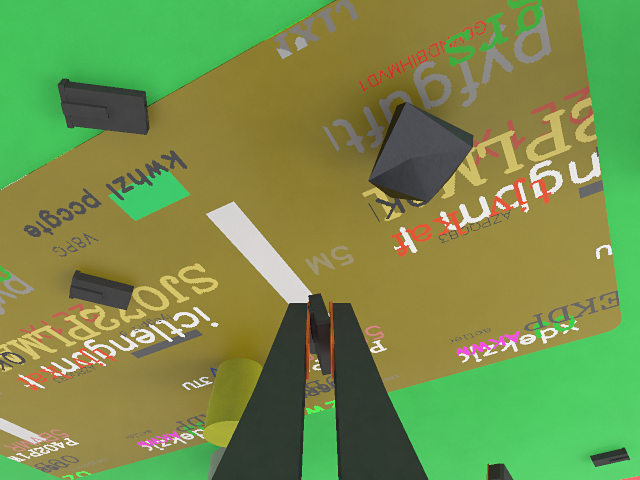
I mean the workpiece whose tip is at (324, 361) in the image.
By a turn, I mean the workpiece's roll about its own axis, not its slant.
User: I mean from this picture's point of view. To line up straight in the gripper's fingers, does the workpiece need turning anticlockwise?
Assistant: No
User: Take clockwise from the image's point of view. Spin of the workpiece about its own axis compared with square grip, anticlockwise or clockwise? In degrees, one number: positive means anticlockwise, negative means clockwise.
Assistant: 12
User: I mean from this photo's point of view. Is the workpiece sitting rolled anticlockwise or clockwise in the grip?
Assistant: Anticlockwise
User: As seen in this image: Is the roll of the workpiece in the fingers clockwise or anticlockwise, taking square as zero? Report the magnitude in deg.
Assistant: Anticlockwise, 12°
